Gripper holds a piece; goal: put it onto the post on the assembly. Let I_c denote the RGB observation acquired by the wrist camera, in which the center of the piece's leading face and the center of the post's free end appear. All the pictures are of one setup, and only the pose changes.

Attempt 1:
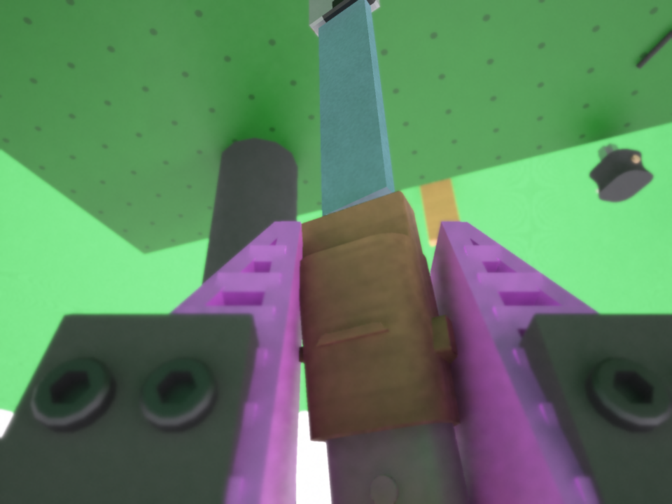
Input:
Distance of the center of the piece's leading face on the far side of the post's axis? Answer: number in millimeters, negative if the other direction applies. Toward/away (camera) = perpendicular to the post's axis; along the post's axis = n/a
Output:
-3.0
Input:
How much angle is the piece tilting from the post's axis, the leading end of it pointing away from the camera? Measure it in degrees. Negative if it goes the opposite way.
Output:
-6
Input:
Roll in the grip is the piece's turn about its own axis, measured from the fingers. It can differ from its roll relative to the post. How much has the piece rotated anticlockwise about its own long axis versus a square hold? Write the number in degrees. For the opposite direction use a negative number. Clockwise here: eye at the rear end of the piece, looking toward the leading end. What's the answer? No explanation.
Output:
25
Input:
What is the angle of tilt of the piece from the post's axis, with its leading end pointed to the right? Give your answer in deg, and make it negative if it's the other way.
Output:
-4
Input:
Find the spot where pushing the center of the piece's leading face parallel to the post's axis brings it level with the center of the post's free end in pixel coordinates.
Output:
(354, 195)
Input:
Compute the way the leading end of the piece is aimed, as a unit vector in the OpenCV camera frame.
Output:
[-0.10, -0.89, 0.45]

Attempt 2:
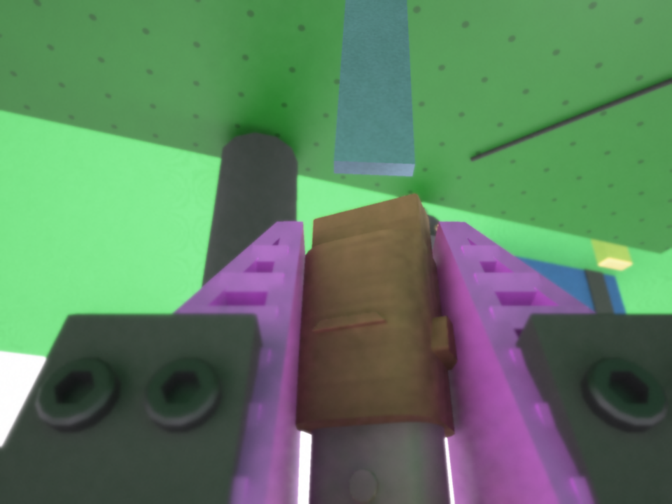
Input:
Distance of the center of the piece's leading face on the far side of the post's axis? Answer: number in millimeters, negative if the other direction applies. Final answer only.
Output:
3.3
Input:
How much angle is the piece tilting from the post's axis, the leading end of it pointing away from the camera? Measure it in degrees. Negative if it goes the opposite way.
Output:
0
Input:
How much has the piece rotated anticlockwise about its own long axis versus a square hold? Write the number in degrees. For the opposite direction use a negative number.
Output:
24
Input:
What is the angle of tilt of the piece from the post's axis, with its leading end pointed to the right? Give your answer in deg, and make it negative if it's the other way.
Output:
-2
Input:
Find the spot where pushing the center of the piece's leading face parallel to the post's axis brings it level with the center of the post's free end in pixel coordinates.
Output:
(371, 182)
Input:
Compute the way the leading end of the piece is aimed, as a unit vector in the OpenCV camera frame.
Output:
[0.02, -0.85, 0.52]

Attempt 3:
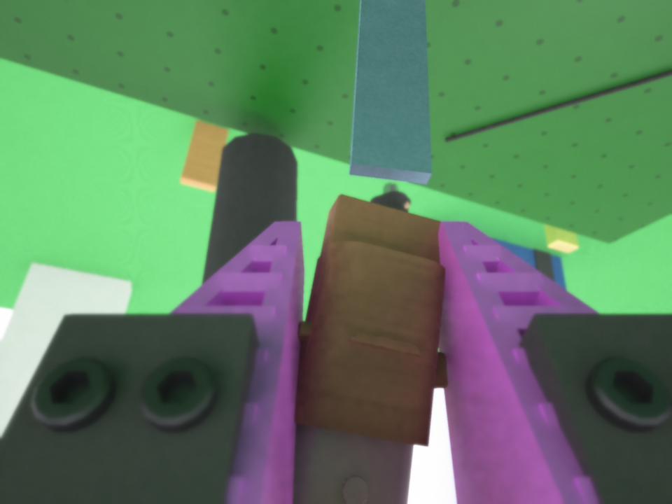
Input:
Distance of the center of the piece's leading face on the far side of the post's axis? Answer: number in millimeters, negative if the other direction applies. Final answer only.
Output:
1.7
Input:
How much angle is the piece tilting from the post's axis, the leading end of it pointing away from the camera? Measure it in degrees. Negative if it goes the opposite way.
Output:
-6
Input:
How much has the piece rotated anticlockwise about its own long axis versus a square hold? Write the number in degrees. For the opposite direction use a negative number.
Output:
-14
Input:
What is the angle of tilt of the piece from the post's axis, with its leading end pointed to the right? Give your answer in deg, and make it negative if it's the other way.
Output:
7
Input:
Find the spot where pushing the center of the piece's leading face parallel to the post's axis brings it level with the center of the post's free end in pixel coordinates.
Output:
(386, 180)
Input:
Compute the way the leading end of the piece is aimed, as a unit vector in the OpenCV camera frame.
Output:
[0.17, -0.92, 0.34]

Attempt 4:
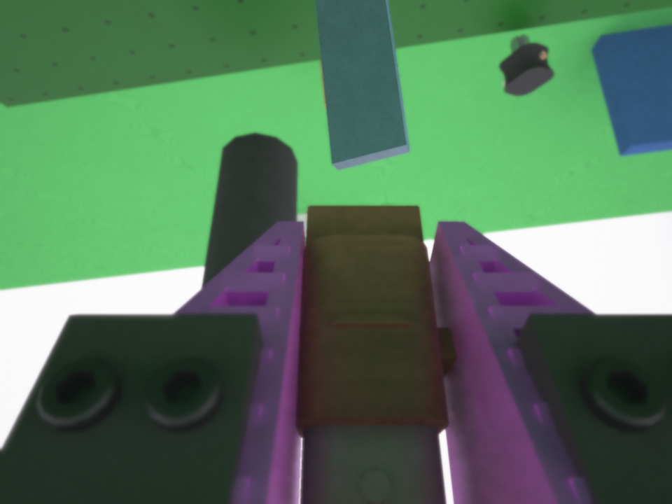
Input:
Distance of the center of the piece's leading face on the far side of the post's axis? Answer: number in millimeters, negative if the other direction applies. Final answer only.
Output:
-1.1
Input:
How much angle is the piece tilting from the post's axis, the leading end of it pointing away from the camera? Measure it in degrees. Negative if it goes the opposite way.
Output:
18
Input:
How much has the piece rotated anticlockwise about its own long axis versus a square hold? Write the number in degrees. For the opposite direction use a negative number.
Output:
0
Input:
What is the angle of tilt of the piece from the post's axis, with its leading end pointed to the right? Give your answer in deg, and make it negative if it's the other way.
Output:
3
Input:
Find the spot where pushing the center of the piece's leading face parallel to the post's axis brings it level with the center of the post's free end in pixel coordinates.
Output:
(355, 157)
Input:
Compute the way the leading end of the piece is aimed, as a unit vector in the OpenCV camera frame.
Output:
[0.00, -0.85, 0.52]

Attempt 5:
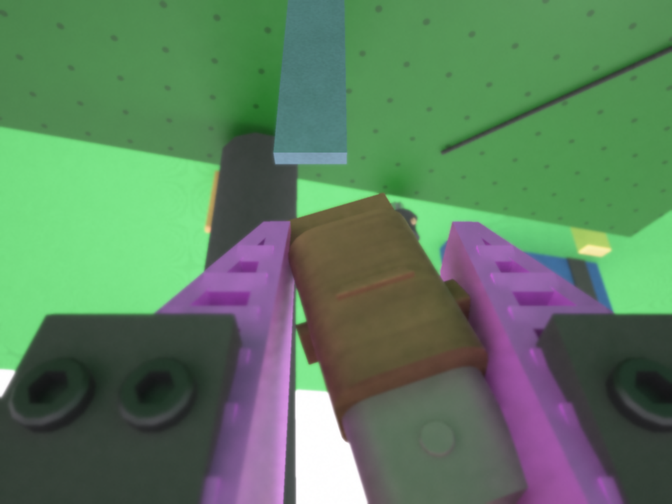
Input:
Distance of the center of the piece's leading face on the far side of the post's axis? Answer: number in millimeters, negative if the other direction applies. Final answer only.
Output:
-0.3
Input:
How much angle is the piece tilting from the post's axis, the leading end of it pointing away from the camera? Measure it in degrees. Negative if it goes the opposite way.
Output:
16
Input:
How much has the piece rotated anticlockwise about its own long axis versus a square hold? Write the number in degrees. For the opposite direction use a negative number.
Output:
8
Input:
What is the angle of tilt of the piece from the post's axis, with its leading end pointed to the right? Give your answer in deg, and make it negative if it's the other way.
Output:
-15
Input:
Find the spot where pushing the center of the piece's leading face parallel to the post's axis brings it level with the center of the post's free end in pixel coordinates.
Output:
(335, 158)
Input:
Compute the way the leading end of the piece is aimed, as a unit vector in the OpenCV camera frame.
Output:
[-0.27, -0.66, 0.70]

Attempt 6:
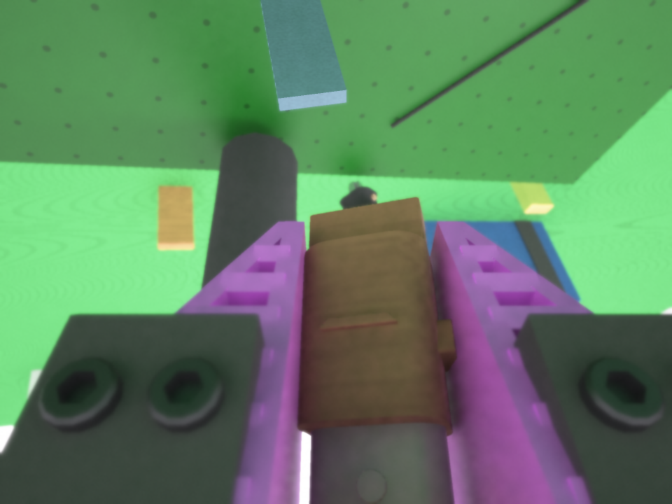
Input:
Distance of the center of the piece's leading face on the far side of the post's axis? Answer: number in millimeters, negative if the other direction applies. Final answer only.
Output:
1.2
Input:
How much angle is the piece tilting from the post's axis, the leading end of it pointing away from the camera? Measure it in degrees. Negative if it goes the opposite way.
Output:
2
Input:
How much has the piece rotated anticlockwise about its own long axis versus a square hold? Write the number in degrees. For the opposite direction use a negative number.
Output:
16
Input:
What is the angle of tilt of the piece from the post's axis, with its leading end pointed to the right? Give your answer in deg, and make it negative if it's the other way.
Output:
10
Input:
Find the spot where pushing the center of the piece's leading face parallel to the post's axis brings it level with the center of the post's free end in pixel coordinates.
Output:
(335, 99)
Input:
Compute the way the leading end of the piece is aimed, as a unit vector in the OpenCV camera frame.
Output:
[0.00, -0.85, 0.52]

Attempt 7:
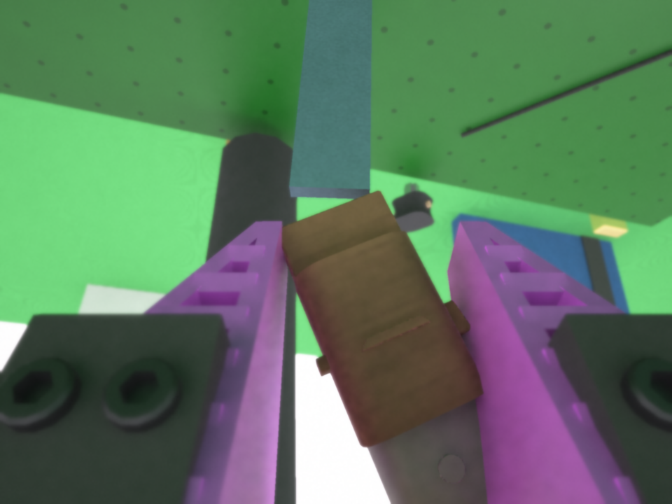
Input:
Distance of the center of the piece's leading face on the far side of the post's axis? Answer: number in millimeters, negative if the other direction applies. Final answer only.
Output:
-0.1
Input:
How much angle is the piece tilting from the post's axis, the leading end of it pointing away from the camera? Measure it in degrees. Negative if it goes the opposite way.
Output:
-6
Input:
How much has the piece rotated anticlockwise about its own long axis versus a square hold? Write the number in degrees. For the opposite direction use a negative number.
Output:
-1
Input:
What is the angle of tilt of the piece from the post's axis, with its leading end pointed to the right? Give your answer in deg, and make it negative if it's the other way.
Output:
-26
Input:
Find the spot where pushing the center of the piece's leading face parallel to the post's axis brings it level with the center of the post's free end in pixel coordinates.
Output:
(329, 193)
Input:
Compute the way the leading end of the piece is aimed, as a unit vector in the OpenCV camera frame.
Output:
[-0.40, -0.86, 0.31]

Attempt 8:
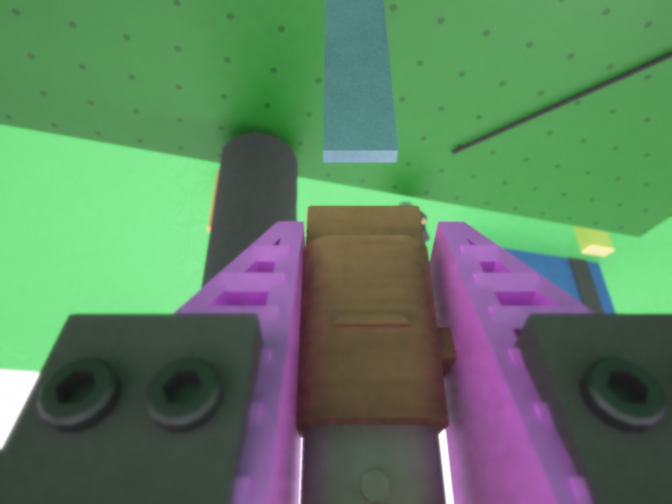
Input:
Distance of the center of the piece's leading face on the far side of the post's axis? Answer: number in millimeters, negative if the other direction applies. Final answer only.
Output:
0.0
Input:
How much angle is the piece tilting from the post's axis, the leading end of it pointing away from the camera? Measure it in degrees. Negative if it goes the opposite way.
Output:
0
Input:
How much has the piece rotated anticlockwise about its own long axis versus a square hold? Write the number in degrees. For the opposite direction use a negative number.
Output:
0
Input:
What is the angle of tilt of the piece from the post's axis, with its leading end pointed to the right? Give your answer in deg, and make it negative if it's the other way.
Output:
0
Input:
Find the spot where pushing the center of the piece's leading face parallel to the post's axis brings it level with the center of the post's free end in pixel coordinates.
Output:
(360, 156)
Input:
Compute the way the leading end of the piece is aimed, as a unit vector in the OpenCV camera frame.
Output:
[0.00, -0.85, 0.52]
